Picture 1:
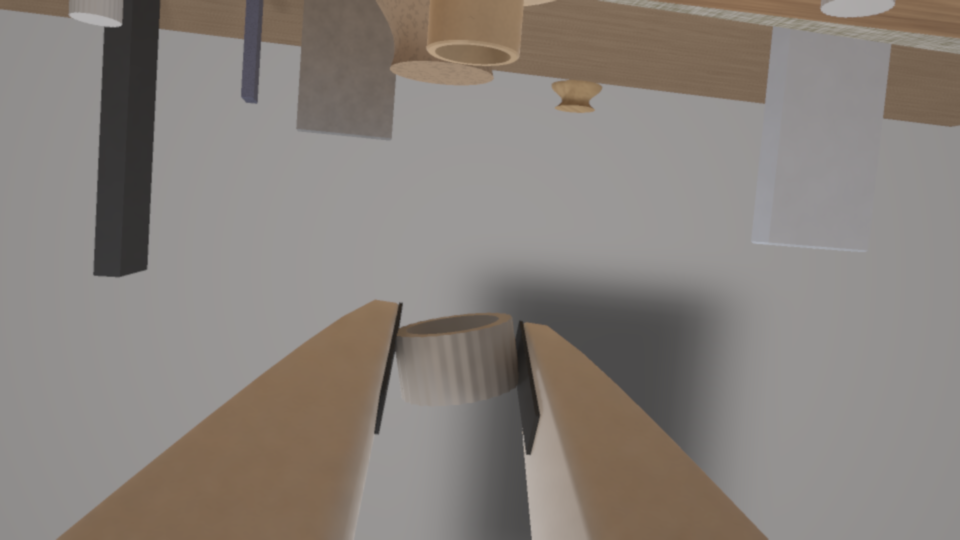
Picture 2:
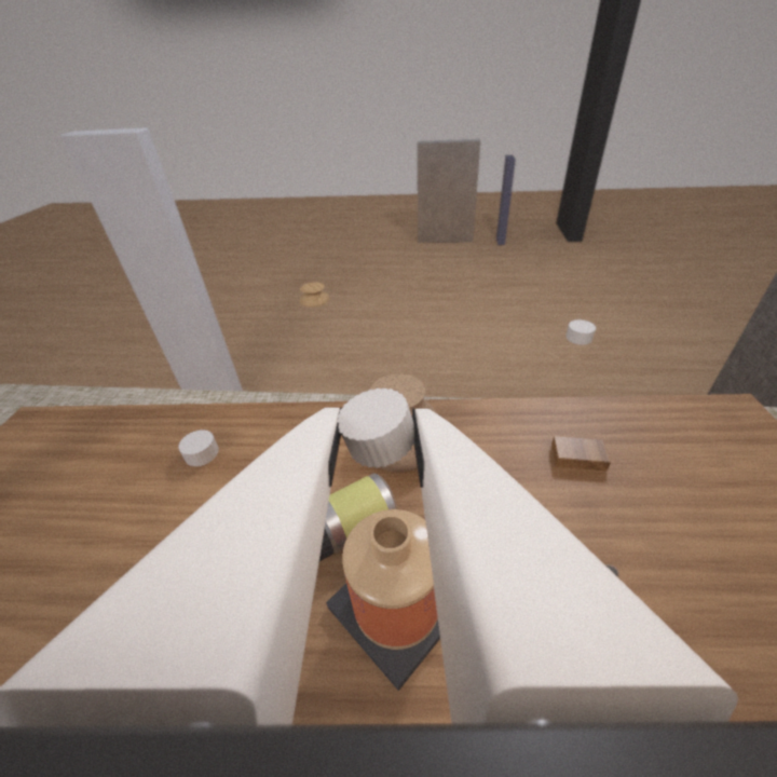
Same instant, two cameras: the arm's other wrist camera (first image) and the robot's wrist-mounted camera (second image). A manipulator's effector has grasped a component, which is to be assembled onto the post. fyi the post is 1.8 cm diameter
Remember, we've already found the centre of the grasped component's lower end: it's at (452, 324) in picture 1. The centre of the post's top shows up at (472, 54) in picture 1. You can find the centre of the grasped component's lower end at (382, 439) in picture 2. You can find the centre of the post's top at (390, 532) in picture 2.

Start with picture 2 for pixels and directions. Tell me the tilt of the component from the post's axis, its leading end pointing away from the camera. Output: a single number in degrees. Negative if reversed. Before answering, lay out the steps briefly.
Leading end at (382, 439)
10 mm back along its center line: (374, 419)
If it were straight, that would be at (380, 419)
The difference has a component of 0.5 px away from the camera
At about 2.08 px/mm, that's 0.5 / 2.08 = 0.2 mm
Its tail end leans asin(0.2 / 10) = 1° that way, so its leading end points toward the camera
Answer: -1
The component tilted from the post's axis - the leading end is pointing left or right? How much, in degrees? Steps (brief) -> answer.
Leading end at (382, 439)
10 mm back along its center line: (374, 419)
If it were straight, that would be at (380, 419)
The difference has a component of 6.1 px left
At about 3.0 px/mm, that's 6.1 / 3.0 = 2.0 mm
Its tail end leans asin(2.0 / 10) = 12° that way, so its leading end points right
Answer: right, 12°
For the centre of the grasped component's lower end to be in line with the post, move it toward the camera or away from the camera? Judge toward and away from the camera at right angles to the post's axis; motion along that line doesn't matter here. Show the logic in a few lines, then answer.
Picture 2: leading end at (382, 439), post at (390, 532)
Picture 1: leading end at (452, 324), post at (472, 54)
Let g be the gap along the axis, d the offset away from picture 2's camera, and s the offset to the right in picture 2
s ≈ 0.0 mm
In picture 2 it looks 30.4 mm out along the axis: 0.52 g + 0.85 d = 30.4
In picture 1 it looks 52.2 mm out along the axis: 0.97 g + 0.24 d + 0.01 s = 52.2
Solving: g = 53.0 mm, d = 3.4 mm
Answer: toward
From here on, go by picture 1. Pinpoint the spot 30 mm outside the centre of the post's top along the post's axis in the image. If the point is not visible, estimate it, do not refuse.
(461, 210)
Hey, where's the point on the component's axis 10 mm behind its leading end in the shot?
(458, 372)
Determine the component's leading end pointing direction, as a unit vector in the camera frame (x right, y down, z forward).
[-0.13, -0.99, -0.08]
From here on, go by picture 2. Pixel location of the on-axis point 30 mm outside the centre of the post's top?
(386, 488)
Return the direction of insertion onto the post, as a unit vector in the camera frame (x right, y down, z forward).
[0.05, 0.78, 0.63]
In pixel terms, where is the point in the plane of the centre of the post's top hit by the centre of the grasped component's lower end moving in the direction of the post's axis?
(390, 524)
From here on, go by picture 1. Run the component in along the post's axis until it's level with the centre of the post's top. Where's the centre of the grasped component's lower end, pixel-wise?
(472, 59)
